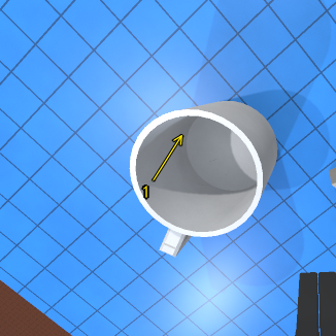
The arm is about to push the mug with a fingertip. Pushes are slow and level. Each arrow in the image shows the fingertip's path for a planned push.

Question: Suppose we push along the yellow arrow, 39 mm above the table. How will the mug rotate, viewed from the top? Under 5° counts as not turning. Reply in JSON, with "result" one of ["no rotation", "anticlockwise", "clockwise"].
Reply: {"result": "clockwise"}
